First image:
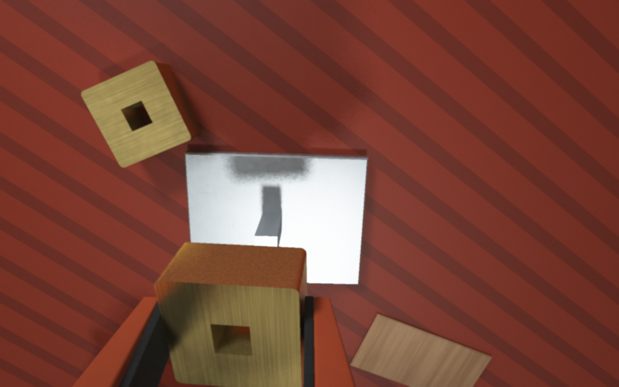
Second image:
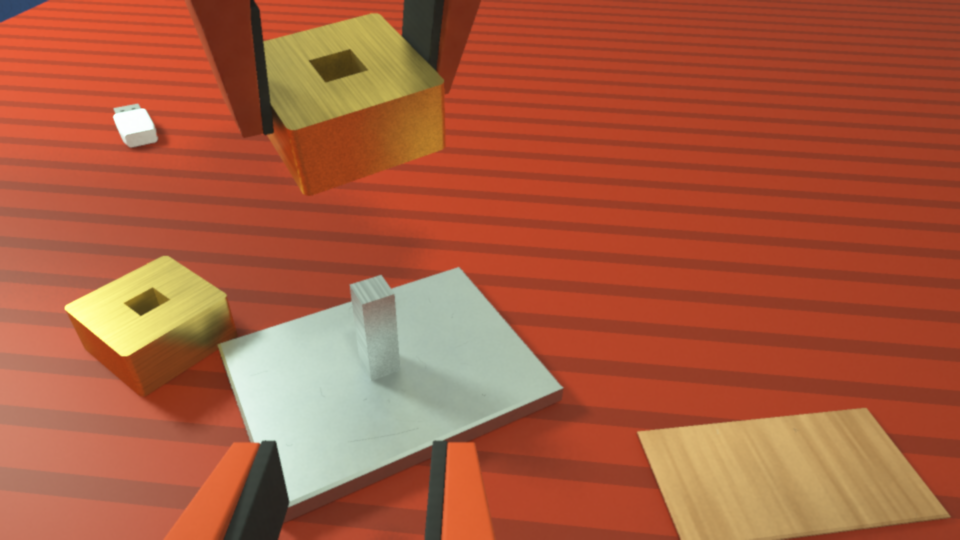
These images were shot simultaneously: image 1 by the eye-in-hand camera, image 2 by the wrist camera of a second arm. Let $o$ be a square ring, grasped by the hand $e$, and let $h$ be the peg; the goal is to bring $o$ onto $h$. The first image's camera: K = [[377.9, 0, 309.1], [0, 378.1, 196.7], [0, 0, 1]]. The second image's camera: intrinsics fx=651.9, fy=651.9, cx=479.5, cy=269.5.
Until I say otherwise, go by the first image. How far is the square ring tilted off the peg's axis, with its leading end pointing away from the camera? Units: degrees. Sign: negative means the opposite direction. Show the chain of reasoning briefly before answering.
If it were straight, the square ring would be seen about 32° from end-on
It's seen about 42° from end-on
Its rear end leans 42 - 32 = 10° further from the camera, so its leading end points nearer to the camera
=> -10

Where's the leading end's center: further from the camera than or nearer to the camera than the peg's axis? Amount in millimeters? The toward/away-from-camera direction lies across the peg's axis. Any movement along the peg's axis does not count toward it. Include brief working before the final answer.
The first image: leading end at x=248, y=294, peg at x=265, y=247
The second image: leading end at x=348, y=131, peg at x=371, y=289
Let g be the gap along the axis, d the offset away from the first image's camera, and s the offset to the right in the first image
s ≈ -1.2 mm
In the first image it looks 14.4 mm out along the axis: 0.42 g + 0.91 d + 0.01 s = 14.4
In the second image it looks 37.5 mm out along the axis: 0.77 g - 0.63 d + 0.04 s = 37.5
Solving: g = 44.8 mm, d = -4.8 mm
=> Nearer, 4.8 mm

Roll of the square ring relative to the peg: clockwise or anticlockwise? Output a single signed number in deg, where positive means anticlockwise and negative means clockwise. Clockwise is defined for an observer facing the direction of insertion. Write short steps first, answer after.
Across its leading end, its midline runs from x=191, y=291 to x=307, y=298
Matched to the peg, that would run from x=190, y=289 to x=307, y=299
So it's rolled about 2° anticlockwise
=> 2

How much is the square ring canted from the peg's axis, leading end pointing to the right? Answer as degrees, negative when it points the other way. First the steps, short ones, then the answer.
Leading end at x=248, y=294
10 mm back along its center line: x=239, y=319
If it were straight, that would be at x=242, y=314
The difference has a component of 1.9 px to the left
At about 3.79 px/mm, that's 1.9 / 3.79 = 0.5 mm
Its rear end leans asin(0.5 / 10) = 3° that way, so its leading end points to the right
=> 3
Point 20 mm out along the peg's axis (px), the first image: x=259, y=269
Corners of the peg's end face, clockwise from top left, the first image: x=253, y=236, x=277, y=236, x=276, y=257, x=254, y=257
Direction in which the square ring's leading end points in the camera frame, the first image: [0.10, -0.43, 0.90]
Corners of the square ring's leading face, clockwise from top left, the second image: x=253, y=114, x=384, y=75, x=448, y=148, x=305, y=198
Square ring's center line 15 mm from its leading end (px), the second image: x=339, y=74
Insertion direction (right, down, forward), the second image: [-0.02, 0.79, 0.61]
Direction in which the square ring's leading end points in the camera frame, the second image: [-0.02, 0.66, 0.75]
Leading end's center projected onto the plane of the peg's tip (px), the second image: x=365, y=279
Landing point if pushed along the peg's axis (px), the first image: x=265, y=236

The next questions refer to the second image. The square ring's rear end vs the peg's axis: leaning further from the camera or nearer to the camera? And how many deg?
Nearer, 11 degrees

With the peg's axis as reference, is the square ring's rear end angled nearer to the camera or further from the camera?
Nearer

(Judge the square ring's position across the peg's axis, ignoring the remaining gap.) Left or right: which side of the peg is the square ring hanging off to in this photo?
left

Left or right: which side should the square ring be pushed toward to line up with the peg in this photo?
right
